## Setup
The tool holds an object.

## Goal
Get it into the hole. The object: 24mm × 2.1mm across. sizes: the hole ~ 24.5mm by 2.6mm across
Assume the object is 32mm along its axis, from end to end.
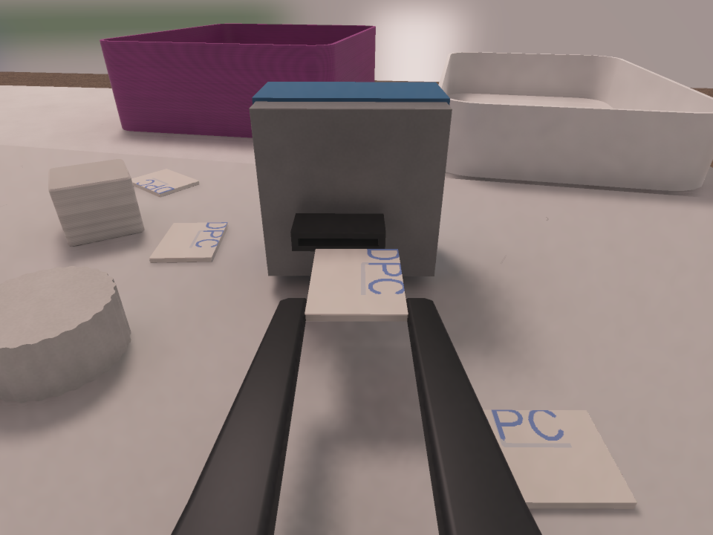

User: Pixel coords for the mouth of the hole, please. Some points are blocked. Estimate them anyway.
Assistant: (338, 242)
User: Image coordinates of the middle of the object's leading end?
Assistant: (356, 251)
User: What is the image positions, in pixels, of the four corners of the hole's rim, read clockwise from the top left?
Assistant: (297, 238), (378, 238), (378, 246), (298, 246)
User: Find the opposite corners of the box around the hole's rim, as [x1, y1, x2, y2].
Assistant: [297, 238, 378, 246]
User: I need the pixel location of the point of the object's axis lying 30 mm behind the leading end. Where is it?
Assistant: (356, 313)
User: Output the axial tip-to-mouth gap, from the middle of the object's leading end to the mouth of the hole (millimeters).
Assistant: 5.3 mm
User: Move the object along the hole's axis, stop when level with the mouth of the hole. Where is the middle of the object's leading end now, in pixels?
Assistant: (356, 243)
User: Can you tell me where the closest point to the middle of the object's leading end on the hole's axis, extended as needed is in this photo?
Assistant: (337, 250)
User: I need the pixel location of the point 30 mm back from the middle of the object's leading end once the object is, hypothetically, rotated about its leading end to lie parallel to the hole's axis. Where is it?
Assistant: (356, 313)
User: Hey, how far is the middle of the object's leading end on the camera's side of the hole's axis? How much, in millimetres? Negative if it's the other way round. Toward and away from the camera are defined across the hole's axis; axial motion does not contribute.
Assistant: 0.0
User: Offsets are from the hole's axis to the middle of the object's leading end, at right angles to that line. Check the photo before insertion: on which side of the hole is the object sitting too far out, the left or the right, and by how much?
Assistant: The right, 5.6 mm
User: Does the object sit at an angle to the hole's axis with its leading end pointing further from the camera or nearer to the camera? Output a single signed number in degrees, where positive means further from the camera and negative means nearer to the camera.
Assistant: 0.1
